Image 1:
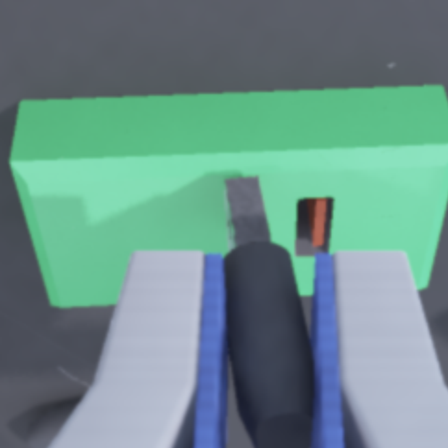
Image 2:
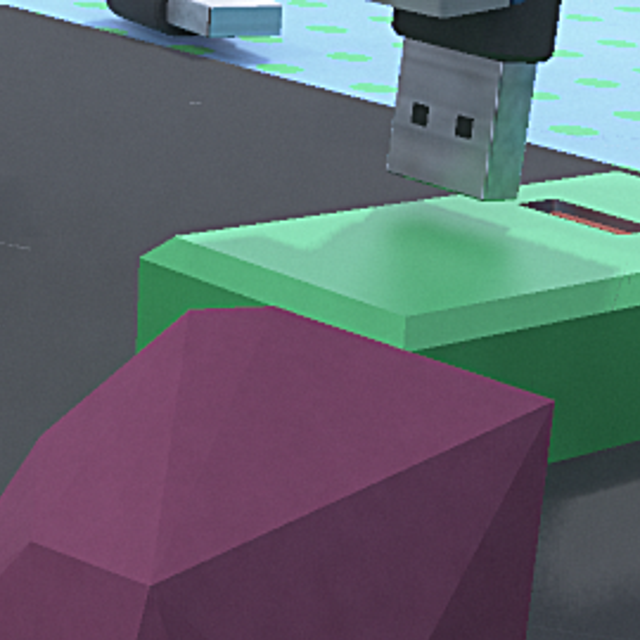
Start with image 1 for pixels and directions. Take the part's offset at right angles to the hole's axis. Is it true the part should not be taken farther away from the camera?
No
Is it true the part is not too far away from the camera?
Yes
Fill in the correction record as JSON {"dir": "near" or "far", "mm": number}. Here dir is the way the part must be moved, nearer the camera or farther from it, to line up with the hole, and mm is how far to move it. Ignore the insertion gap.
{"dir": "far", "mm": 8.1}
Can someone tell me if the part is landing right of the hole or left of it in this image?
It's landing left of it.
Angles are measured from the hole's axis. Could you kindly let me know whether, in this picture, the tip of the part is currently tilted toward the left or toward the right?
The tip is tilted toward the left.
